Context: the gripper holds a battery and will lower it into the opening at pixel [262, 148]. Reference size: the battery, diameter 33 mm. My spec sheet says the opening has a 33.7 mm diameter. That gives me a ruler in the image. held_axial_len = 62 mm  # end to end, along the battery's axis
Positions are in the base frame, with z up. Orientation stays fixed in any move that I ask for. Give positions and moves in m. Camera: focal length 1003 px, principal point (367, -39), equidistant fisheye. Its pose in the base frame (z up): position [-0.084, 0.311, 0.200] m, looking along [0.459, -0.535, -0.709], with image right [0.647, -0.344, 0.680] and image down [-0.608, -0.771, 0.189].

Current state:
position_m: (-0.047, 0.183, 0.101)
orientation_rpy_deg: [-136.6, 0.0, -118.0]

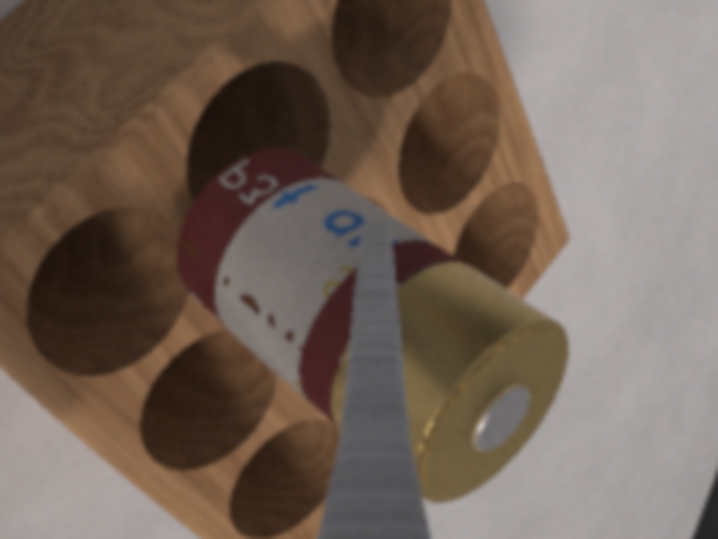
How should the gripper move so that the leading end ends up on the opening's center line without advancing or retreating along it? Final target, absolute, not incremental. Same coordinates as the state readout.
(-0.035, 0.191, 0.101)

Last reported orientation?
[-136.6, 0.0, -118.0]

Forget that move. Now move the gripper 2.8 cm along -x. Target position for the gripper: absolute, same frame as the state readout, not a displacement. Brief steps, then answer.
Now at (-0.047, 0.183, 0.101)
Move by (-0.028, 0.000, 0.000)
x: -0.047 - 0.028 = -0.075
y: 0.183 + 0.000 = 0.183
z: 0.101 + 0.000 = 0.101
Answer: (-0.075, 0.183, 0.101)
